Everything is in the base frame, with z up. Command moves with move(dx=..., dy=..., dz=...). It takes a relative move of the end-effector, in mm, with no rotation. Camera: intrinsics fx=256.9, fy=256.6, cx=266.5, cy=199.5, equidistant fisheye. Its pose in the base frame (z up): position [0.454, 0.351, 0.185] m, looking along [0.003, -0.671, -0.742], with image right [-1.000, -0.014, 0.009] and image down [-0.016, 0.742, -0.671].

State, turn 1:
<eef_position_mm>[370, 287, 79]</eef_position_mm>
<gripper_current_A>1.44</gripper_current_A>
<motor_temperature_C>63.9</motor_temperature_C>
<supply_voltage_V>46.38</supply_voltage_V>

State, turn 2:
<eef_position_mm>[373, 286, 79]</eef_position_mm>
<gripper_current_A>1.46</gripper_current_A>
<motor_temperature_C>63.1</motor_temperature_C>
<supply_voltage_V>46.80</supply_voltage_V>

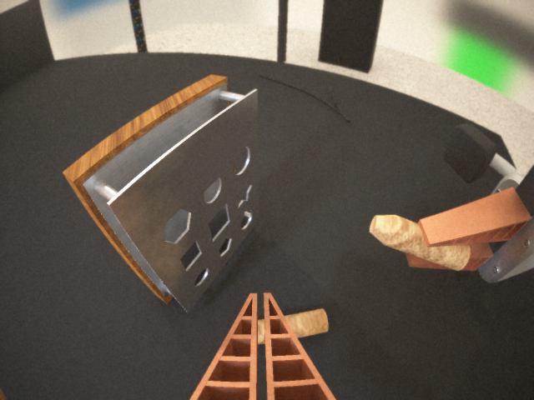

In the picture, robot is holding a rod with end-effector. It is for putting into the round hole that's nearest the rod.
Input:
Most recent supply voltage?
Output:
46.80 V
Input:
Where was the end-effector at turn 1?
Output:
[370, 287, 79]
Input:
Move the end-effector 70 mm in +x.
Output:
move(dx=70, dy=0, dz=0)
